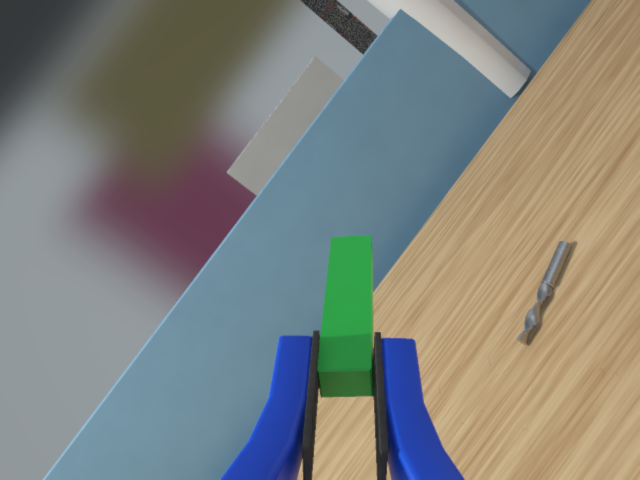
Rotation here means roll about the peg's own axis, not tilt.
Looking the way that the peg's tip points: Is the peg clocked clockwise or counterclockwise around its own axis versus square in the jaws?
counterclockwise
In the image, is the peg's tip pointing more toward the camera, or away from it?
away
